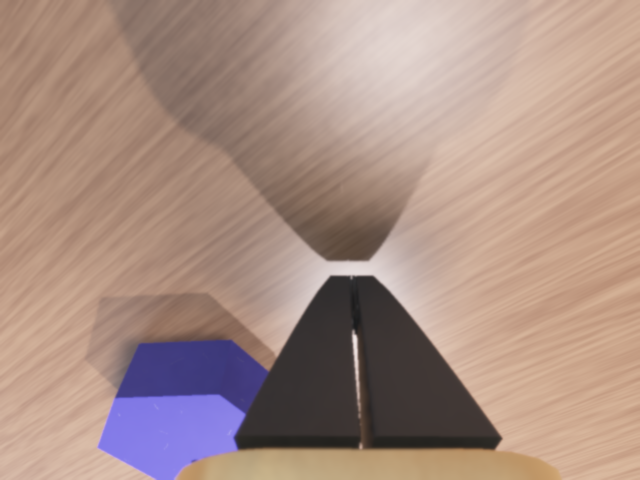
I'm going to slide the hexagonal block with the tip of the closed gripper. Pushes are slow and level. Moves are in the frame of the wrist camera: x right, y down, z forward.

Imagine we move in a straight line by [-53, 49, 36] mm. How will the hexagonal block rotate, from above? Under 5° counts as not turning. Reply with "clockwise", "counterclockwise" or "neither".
neither
